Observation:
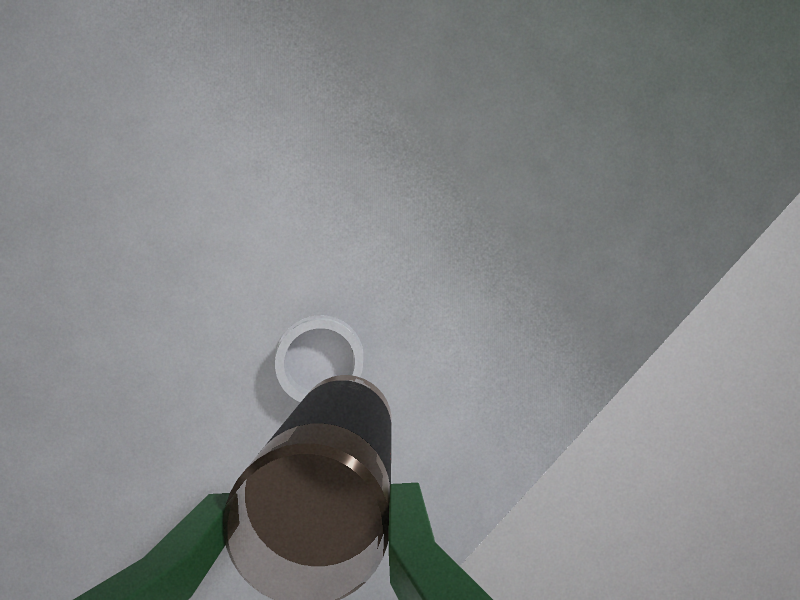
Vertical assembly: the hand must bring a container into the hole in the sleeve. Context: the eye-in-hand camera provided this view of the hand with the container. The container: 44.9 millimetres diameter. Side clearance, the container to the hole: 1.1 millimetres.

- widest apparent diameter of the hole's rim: 71 px
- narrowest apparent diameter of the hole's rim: 68 px
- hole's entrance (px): (320, 363)

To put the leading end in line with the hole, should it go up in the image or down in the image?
up

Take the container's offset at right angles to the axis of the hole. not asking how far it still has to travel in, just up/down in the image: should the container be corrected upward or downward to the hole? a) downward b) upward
b
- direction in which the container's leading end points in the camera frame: [-0.02, -0.03, 1.00]
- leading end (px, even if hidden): (345, 419)

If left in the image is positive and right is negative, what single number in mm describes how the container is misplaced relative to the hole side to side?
-13.2 mm

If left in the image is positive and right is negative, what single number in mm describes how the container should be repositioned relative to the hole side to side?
+13.2 mm

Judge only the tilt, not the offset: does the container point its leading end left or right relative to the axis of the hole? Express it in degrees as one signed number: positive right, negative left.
10

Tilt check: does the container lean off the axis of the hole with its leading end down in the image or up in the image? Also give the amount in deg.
0°

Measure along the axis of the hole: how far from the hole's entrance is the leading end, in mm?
Hard to tell when looking along the axis: roughly 62 to 89 mm. A look from the side would settle it.
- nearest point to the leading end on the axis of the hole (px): (318, 392)
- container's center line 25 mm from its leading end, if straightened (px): (349, 439)
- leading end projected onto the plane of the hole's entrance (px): (339, 382)
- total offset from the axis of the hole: 19.3 mm
